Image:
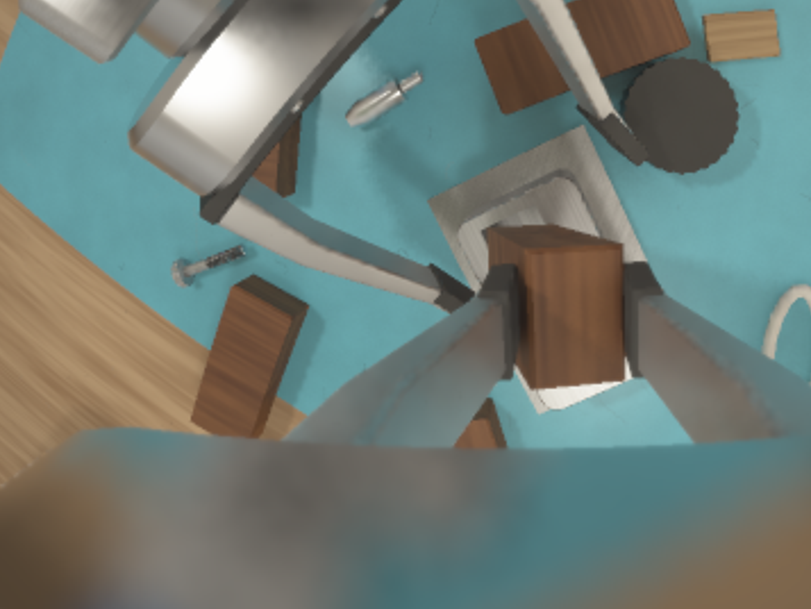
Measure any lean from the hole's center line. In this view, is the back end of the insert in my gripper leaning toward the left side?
No
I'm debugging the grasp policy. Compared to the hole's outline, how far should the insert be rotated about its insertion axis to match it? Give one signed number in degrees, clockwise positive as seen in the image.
-24°
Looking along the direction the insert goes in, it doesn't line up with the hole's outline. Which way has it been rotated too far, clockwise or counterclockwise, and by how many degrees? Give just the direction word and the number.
clockwise 24
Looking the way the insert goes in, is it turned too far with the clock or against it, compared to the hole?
With it
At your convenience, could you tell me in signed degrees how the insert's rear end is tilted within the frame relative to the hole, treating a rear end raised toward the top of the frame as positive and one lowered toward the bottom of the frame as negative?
+6°
